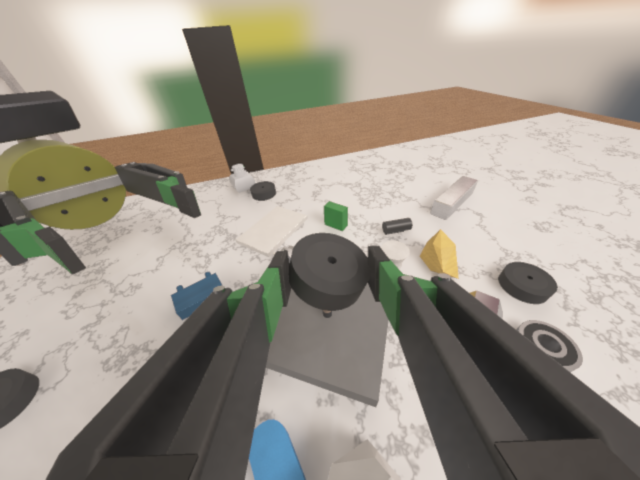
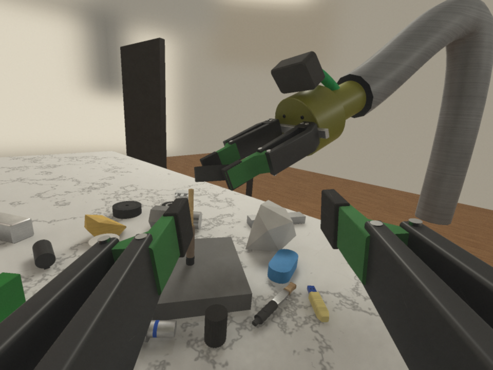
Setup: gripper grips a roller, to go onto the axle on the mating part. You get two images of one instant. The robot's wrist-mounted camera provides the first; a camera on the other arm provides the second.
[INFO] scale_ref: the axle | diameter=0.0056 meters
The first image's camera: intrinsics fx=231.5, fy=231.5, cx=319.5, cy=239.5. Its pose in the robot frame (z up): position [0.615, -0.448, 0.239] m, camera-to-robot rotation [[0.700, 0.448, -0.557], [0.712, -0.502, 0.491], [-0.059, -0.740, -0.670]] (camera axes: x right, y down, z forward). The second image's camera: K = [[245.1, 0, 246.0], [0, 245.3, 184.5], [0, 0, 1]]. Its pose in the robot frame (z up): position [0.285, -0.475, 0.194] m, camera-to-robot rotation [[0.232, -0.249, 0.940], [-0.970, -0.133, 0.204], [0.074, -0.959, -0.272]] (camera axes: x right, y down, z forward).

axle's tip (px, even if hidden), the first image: (322, 251)
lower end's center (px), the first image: (325, 277)
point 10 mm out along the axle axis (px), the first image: (322, 241)
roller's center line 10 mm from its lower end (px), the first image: (329, 267)
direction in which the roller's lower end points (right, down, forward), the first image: [-0.21, 0.72, 0.66]
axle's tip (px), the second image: (191, 189)
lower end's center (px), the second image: (216, 180)
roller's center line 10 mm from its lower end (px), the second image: (216, 171)
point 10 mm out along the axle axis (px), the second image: (191, 180)
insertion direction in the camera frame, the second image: [-0.07, 0.96, 0.27]
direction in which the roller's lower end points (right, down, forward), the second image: [0.06, 1.00, 0.04]
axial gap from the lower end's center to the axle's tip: 7.0 mm
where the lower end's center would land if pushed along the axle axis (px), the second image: (216, 186)
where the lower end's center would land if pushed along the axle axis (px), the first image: (326, 283)
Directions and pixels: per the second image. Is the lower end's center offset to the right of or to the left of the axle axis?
right
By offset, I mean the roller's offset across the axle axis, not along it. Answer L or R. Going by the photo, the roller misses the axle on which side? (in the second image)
R
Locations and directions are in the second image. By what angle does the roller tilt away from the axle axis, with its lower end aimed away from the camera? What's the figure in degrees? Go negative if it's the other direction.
-15
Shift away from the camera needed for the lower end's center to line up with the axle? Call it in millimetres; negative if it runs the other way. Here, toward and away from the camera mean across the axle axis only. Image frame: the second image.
-13.9
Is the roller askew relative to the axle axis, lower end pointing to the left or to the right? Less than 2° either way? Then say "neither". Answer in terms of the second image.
right
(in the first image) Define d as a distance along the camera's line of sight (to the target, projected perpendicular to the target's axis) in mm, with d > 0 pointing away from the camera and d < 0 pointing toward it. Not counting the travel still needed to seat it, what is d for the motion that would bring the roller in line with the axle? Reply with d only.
31.2
